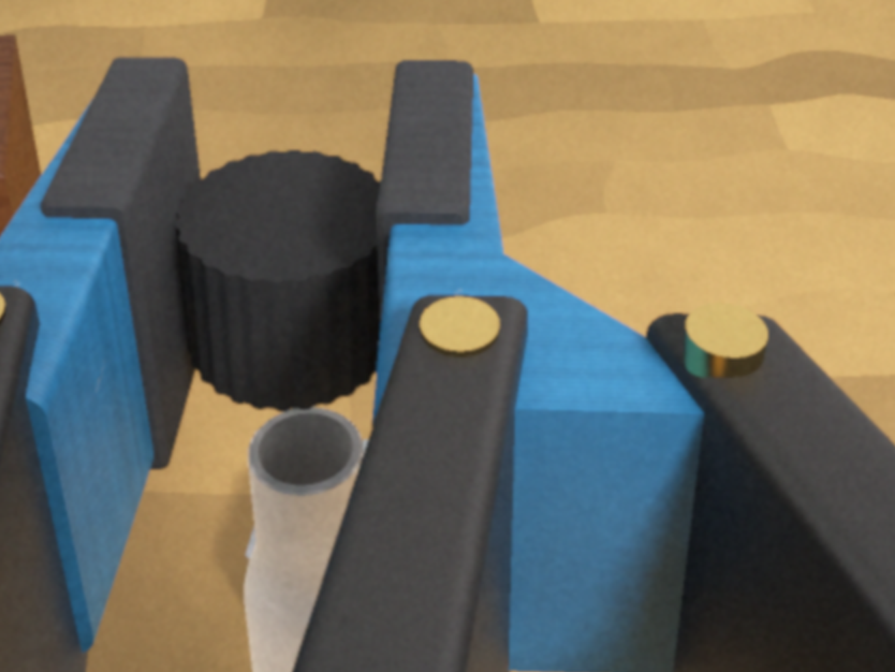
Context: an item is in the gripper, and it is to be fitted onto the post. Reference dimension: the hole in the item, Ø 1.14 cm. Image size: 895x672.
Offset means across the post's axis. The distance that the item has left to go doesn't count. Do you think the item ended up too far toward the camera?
No
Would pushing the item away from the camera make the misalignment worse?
Yes
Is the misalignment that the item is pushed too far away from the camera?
Yes
